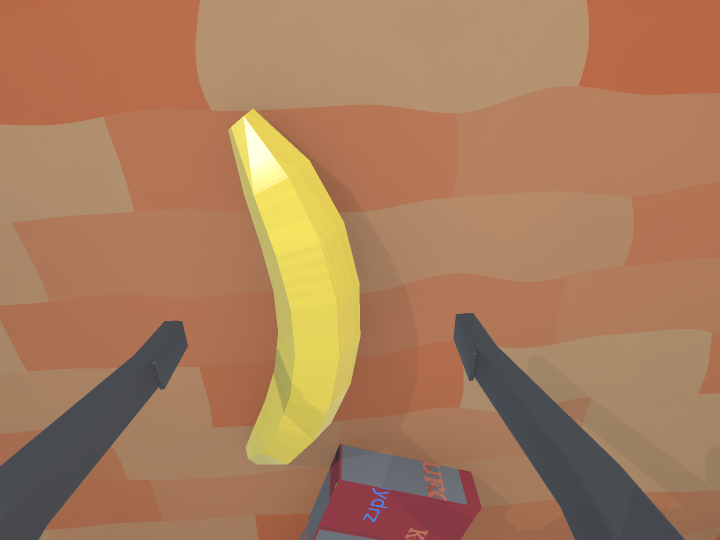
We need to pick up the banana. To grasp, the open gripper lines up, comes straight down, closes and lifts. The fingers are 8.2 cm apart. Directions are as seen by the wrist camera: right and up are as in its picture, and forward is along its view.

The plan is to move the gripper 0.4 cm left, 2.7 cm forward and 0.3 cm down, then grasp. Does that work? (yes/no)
yes

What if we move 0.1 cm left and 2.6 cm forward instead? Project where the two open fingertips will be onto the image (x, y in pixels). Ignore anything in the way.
(211, 323) and (436, 317)

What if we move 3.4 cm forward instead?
(221, 320) and (435, 314)

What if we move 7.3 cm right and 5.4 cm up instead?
(425, 154) and (691, 149)
